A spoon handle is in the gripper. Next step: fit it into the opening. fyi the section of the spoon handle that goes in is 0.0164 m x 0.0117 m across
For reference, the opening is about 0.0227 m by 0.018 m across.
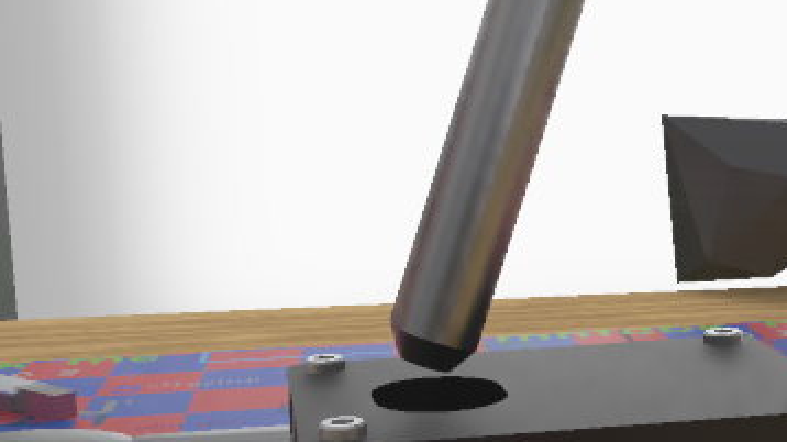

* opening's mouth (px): (438, 393)
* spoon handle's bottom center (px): (423, 362)
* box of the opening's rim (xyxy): [371, 376, 507, 412]
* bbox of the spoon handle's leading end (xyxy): [398, 352, 450, 372]
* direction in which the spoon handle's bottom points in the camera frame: [-0.30, 0.95, 0.09]
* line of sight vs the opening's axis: 78°
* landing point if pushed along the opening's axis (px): (425, 392)
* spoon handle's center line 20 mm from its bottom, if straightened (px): (416, 215)
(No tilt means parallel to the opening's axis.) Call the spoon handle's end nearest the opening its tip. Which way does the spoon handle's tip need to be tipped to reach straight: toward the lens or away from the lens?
Away from the lens, by 3°.
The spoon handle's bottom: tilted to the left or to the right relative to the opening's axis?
left
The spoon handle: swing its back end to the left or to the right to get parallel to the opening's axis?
left
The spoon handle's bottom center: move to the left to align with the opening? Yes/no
no
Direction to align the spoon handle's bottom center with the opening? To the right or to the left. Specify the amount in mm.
right, 1.8 mm
